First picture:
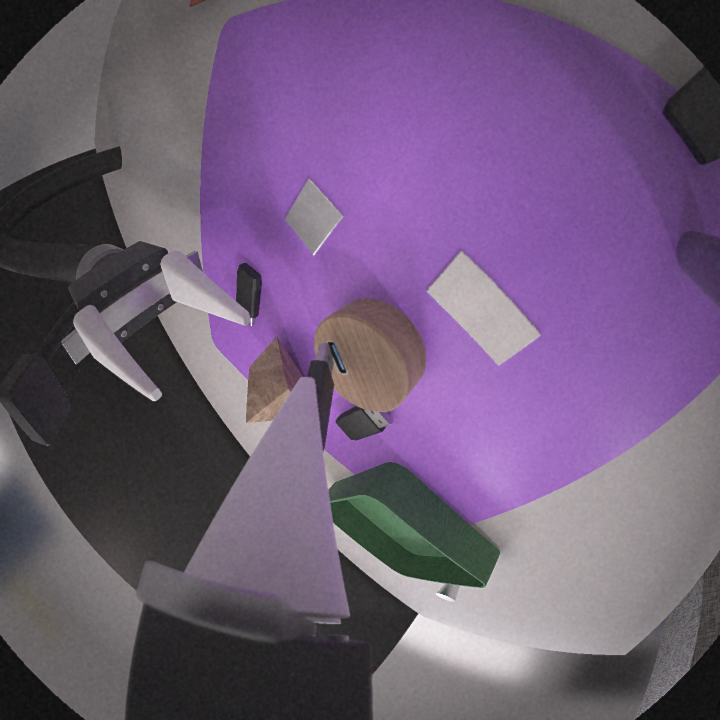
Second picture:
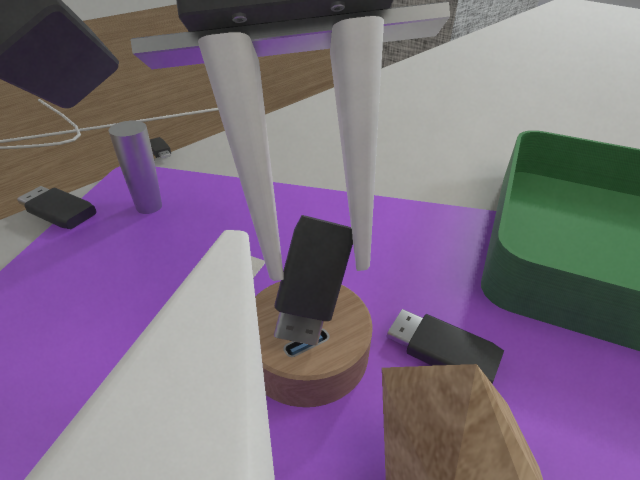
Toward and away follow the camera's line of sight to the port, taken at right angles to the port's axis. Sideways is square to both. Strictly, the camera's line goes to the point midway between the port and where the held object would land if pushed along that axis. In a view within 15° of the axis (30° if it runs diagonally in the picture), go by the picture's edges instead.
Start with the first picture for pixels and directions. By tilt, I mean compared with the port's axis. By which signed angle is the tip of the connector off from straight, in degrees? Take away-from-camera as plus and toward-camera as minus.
+6°
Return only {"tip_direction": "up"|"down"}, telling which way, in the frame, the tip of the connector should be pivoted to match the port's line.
{"tip_direction": "down"}
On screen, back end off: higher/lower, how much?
Lower, 33°
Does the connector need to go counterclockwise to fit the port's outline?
Yes
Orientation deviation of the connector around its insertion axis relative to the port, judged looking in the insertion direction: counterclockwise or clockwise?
clockwise
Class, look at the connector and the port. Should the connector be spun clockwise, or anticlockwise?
anticlockwise
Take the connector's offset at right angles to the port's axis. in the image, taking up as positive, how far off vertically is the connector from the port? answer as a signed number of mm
+4.9 mm
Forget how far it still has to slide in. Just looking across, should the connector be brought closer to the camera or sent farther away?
farther away
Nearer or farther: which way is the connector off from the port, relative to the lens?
Nearer
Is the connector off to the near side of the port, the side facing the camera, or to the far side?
near
